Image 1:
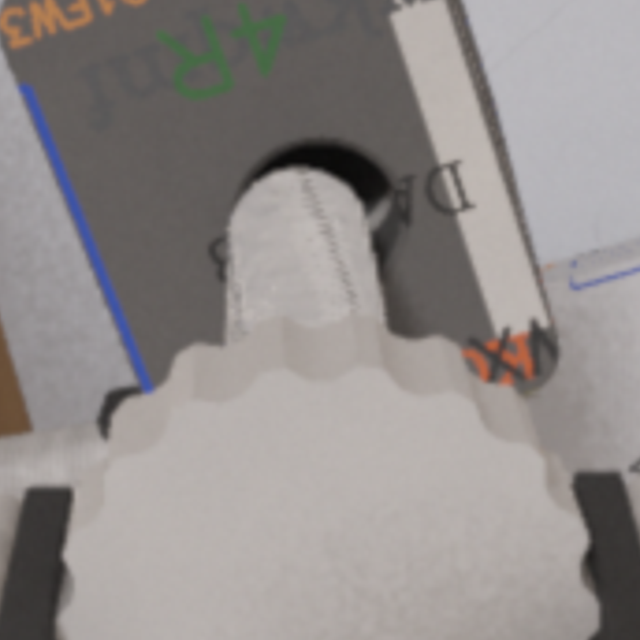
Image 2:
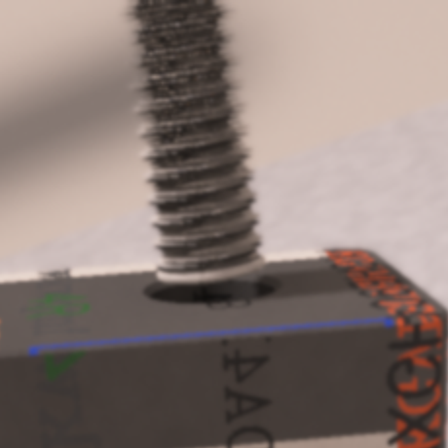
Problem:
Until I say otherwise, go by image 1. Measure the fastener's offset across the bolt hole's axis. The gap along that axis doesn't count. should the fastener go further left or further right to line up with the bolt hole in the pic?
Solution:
further right
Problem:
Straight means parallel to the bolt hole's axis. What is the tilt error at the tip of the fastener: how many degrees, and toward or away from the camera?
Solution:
5° away from the camera
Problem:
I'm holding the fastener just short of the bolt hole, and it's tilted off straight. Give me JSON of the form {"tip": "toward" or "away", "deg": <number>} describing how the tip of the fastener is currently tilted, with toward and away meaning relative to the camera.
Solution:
{"tip": "away", "deg": 5}
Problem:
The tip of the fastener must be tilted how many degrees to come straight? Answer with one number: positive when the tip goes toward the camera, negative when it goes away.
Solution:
+5°
